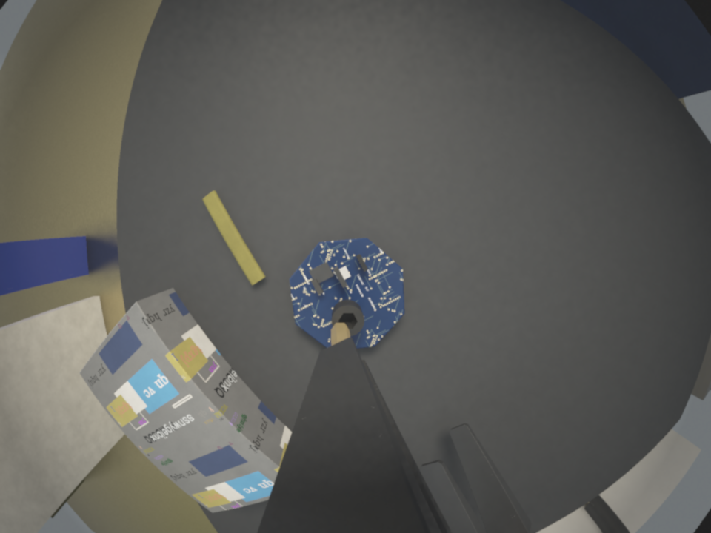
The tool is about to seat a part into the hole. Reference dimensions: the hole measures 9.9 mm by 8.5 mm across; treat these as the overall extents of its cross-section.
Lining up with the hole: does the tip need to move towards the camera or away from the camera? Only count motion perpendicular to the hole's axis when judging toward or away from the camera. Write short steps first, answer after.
Tip at (340, 329), hole at (348, 321)
Gap along the axis ≈ 0.4 mm
Pushed straight in, it lands at (340, 329)
Its miss has a component of 7.7 px away from the camera
Scale that way ≈ 1.85 px/mm
Offset = 7.7 / 1.85 = 4.2 mm
Answer: towards
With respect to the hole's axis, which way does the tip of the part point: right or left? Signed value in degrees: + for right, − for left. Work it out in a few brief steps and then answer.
Tip at (340, 329)
10 mm back along its center line: (340, 337)
If it were straight, that would be at (340, 337)
The difference has a component of 0.6 px right
At about 2.11 px/mm, that's 0.6 / 2.11 = 0.3 mm
Its rear end leans asin(0.3 / 10) = 2° that way, so its tip points left
Answer: -2
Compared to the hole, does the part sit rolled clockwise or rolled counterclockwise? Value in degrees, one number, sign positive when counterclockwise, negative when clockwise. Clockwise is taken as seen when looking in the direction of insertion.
0
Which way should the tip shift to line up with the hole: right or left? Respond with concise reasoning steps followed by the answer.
Tip at (340, 329), hole at (348, 321)
Gap along the axis ≈ 0.4 mm
Pushed straight in, it lands at (340, 329)
Its miss has a component of 8.6 px left
Scale that way ≈ 1.97 px/mm
Offset = 8.6 / 1.97 = 4.4 mm
Answer: right
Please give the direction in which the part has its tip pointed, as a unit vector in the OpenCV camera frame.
[-0.06, -0.18, 0.98]
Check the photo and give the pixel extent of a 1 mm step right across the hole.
2.0
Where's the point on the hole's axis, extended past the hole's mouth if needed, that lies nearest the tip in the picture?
(348, 321)
